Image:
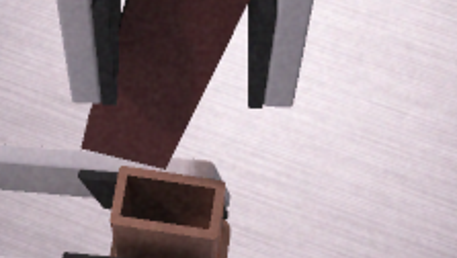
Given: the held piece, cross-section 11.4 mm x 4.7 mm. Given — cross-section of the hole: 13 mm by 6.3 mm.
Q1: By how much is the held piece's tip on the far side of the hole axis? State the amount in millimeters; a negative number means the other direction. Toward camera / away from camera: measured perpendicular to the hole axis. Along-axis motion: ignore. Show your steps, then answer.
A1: Tip at (126, 144), hole at (167, 202)
Gap along the axis ≈ 19.8 mm
Pushed straight in, it lands at (132, 189)
Its miss has a component of 15.3 px away from the camera
Scale that way ≈ 6.57 px/mm
Offset = 15.3 / 6.57 = 2.3 mm
Answer: 2.3

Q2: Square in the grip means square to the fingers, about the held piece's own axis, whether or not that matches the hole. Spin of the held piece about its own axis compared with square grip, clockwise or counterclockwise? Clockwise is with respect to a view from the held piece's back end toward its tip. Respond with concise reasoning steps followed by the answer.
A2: Across its tip, its midline runs from (84, 133) to (168, 154)
Square in the fingers, that would run from (83, 140) to (169, 148)
So it's rolled about 10° clockwise
Answer: Clockwise

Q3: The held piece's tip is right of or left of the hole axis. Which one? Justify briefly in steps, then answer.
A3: Tip at (126, 144), hole at (167, 202)
Gap along the axis ≈ 19.8 mm
Pushed straight in, it lands at (132, 189)
Its miss has a component of 34.5 px left
Scale that way ≈ 6.9 px/mm
Offset = 34.5 / 6.9 = 5.0 mm
Answer: Left

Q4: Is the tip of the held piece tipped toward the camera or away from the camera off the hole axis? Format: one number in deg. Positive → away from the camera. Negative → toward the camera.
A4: -2

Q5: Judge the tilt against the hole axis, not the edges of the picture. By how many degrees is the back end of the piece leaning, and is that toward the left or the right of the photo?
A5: 11°, toward the right.

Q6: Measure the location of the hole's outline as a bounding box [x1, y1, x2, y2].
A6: [119, 175, 215, 229]

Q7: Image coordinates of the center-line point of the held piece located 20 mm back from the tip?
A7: (152, 79)

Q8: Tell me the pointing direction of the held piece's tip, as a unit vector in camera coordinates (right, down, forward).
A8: [-0.18, 0.32, 0.93]
